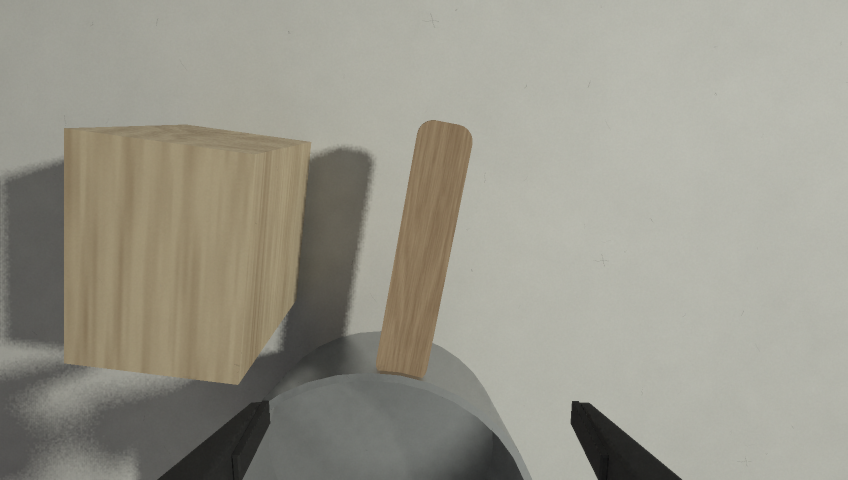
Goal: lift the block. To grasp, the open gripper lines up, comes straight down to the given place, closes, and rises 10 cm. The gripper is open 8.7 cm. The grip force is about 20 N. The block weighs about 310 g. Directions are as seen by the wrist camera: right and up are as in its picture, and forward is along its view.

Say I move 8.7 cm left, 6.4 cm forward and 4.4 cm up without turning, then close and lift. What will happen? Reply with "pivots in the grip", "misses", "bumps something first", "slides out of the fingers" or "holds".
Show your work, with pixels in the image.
Open fingertips: (98, 254) and (314, 255)
Their height above the table: 6.6 cm
Way in: clear.
The fingers overlap it by 3.2 cm from their tips.
Width at the pads: 6.3 cm
Once gripped, the pads press on it about 5° from head-on.
Weight: about 310 g
Center of mass: (208, 234), 0.5 cm horizontally from the middle of where it's gripped
The pads can hold that.
Answer: holds

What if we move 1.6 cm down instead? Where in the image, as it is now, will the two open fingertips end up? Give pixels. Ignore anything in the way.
(270, 467) and (570, 467)

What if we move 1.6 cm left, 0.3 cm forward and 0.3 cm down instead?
(218, 417) and (514, 417)

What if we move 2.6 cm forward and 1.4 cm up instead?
(291, 345) and (550, 346)
